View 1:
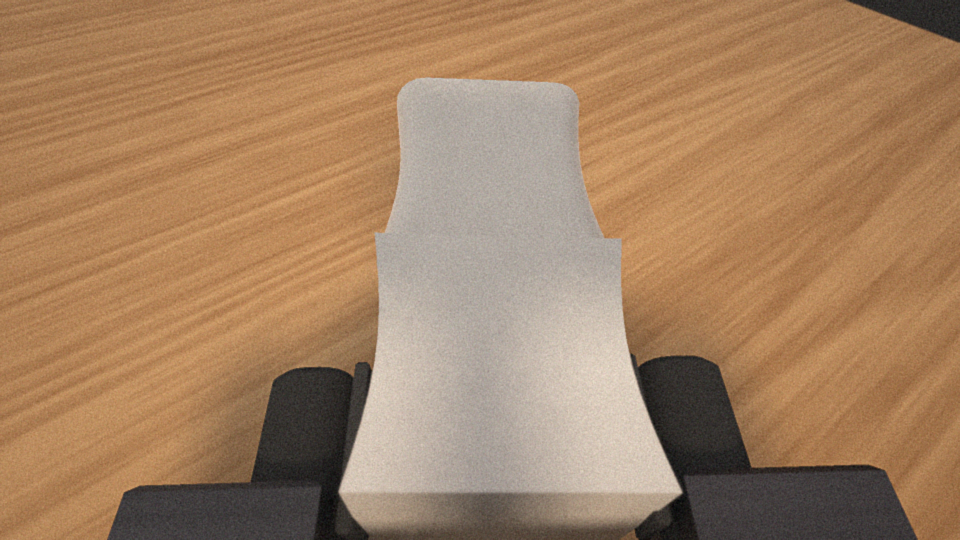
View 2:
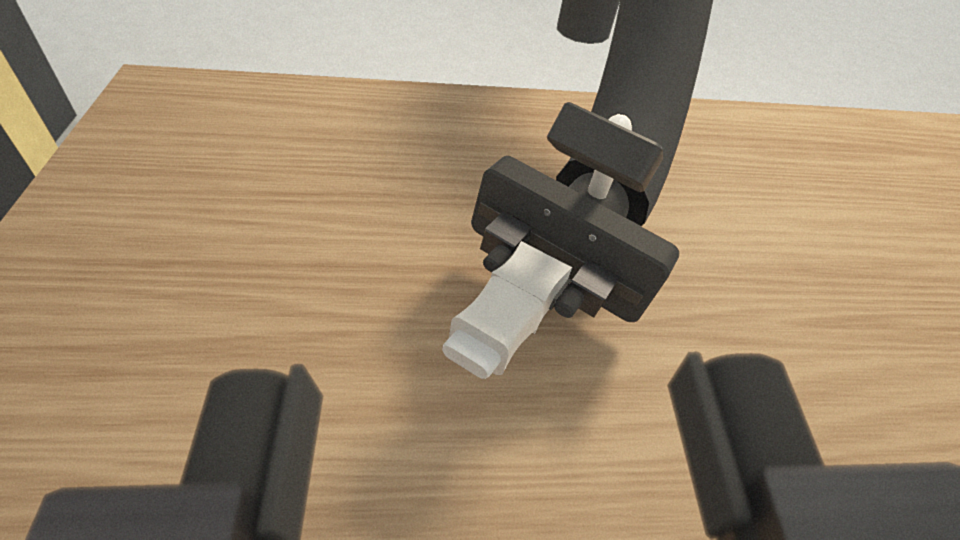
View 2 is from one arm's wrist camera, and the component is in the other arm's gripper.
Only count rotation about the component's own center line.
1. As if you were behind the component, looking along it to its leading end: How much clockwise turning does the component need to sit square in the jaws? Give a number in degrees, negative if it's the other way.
-4
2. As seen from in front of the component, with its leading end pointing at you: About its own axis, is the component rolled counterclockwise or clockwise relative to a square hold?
counterclockwise
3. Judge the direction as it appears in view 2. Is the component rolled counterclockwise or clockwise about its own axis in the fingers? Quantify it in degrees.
4° counterclockwise
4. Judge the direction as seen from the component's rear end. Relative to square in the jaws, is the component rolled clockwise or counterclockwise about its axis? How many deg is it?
4° clockwise
